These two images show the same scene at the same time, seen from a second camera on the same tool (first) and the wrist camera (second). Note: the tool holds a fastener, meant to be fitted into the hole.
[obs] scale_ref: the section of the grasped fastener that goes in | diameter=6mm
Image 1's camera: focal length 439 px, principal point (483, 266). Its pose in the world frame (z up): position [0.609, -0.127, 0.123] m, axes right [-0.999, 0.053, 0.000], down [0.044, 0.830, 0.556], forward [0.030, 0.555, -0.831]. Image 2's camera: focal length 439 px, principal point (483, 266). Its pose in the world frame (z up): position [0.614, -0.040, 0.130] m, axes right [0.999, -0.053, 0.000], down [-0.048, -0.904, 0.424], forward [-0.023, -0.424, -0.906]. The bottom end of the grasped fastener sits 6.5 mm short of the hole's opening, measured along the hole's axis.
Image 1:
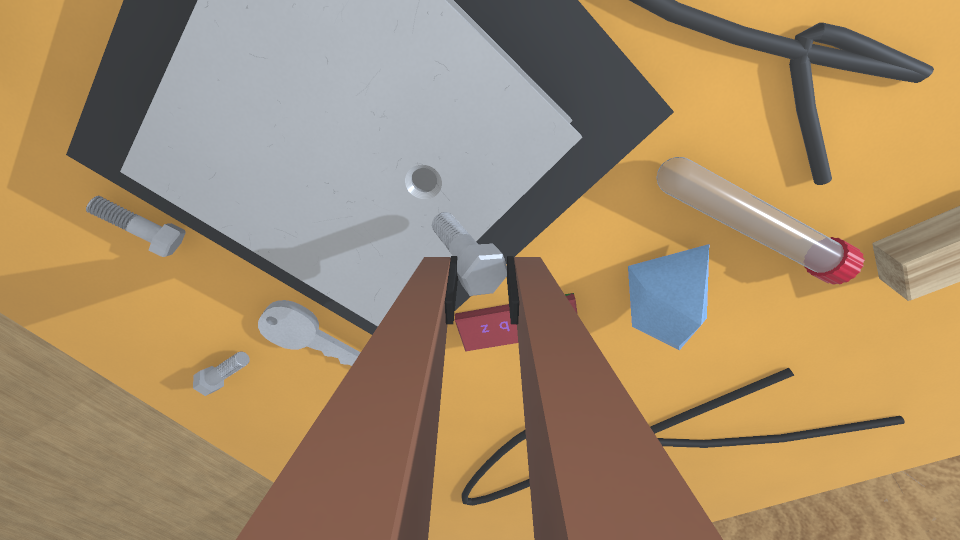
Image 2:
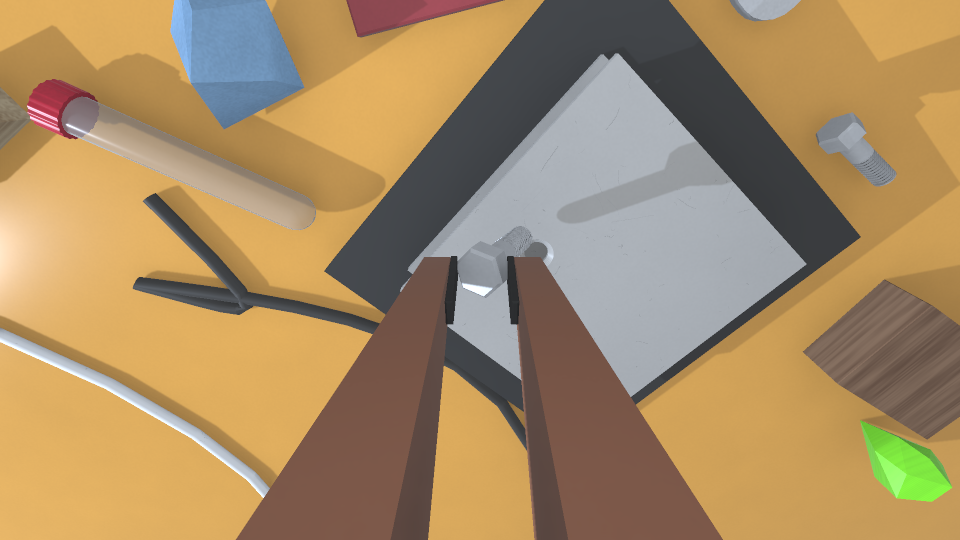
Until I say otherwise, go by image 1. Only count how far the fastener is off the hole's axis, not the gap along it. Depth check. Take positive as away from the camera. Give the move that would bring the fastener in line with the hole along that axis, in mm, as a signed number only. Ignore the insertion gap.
-6.0
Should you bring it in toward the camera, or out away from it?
In toward the camera
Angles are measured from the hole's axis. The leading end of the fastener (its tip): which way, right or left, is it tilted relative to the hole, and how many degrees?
Left, 25.3°
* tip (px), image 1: (442, 222)
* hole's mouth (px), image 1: (423, 182)
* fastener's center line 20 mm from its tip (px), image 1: (479, 266)
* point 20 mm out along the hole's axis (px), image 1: (412, 221)
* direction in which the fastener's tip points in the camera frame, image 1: [-0.44, -0.52, 0.73]
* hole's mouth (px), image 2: (536, 254)
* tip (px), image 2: (521, 237)
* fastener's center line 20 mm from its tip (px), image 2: (485, 267)
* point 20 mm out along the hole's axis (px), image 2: (546, 291)
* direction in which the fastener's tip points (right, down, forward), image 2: [0.44, -0.36, 0.82]
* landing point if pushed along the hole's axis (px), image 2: (519, 228)
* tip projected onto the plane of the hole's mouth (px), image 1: (444, 210)
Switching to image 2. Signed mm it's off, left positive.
2.7 mm
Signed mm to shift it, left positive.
-2.7 mm
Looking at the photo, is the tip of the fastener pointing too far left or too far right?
It's pointing too far right.
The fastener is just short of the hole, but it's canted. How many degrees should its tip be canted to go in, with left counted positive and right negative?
+24.5°
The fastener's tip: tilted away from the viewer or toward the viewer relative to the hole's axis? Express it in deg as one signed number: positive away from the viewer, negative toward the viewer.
8.6
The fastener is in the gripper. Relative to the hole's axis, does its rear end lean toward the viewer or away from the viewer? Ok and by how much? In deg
toward, 8.6°
